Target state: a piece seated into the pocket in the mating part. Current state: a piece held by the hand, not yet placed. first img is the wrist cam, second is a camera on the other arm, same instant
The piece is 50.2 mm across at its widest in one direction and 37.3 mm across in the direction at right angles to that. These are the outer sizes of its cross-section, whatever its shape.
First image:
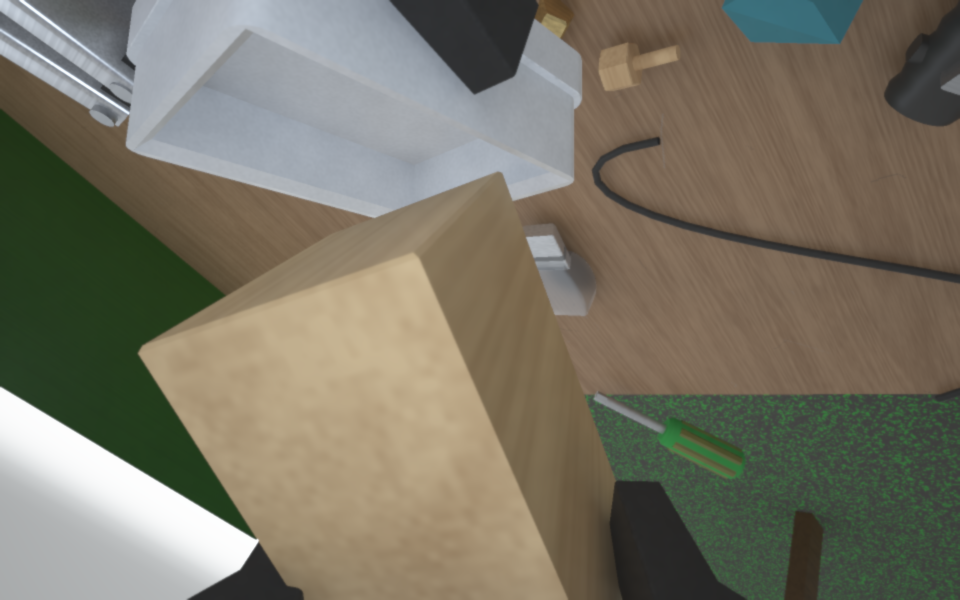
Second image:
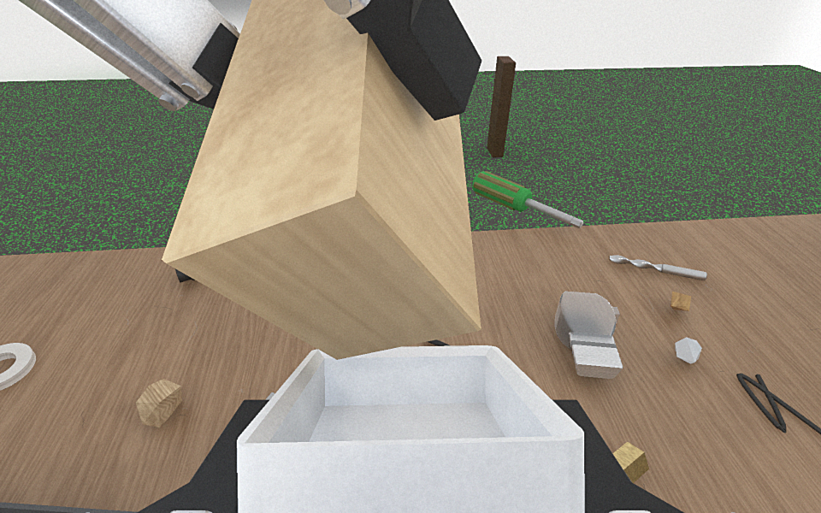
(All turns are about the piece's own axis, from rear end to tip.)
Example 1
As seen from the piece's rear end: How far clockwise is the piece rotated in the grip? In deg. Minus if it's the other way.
-11
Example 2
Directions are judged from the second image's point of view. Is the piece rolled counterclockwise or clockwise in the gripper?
clockwise
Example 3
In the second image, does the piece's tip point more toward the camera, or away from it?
toward
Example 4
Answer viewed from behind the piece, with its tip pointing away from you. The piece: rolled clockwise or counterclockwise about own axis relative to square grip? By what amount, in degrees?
counterclockwise, 11°
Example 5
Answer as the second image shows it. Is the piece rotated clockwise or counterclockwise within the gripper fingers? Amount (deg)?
clockwise, 11°
